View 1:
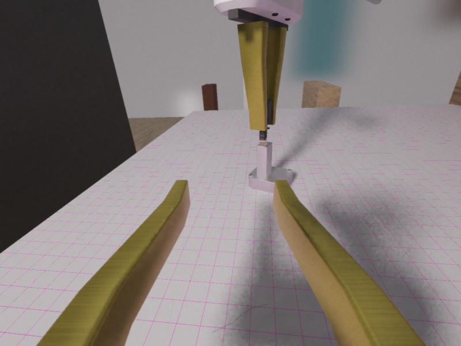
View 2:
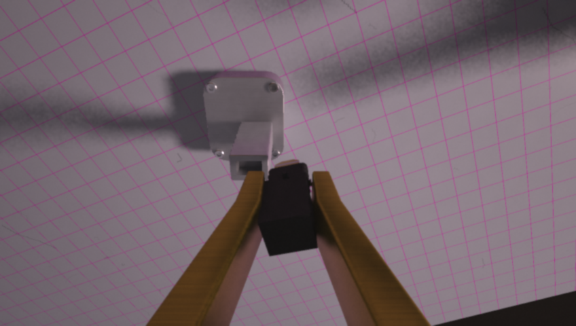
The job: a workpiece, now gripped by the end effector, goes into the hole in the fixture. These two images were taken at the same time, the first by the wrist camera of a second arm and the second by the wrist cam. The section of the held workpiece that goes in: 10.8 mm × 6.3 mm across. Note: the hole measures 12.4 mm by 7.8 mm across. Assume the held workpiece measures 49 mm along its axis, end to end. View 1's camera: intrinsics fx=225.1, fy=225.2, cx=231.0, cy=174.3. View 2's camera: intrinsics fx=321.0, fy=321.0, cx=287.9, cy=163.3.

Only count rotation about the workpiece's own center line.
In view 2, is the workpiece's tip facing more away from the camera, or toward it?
Away
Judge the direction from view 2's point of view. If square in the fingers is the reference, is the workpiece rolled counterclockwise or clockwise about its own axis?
Counterclockwise
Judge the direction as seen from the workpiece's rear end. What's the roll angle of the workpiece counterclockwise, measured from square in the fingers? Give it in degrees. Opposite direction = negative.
13
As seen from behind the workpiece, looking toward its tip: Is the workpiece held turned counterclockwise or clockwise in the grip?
Counterclockwise
